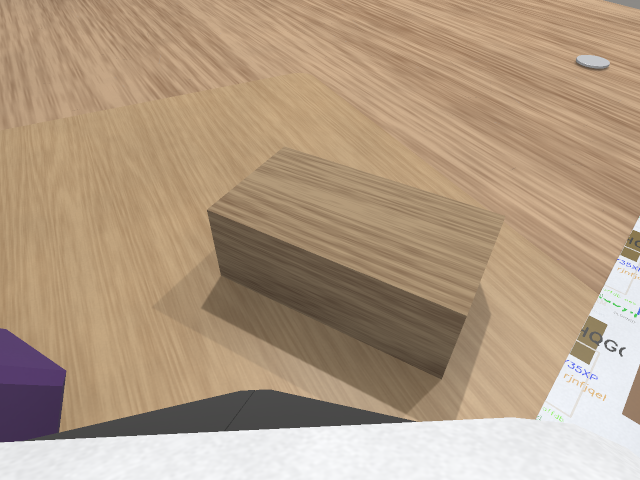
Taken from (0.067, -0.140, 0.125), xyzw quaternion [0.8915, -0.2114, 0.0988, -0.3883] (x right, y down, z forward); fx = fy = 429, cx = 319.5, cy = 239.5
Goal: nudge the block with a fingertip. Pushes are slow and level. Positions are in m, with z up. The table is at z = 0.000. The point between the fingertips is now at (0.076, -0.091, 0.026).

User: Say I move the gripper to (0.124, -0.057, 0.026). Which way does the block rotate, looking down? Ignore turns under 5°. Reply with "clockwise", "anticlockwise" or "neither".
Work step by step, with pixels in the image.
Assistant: The push goes from (256, 408) to (357, 254).
In the image, it goes mostly up.
The center of mass is at (352, 248). Projected to the push's height, it's at (354, 227).
The push's line passes right of the center of mass.
Pushing up, right of the center of mass, turns it counterclockwise.
Answer: anticlockwise
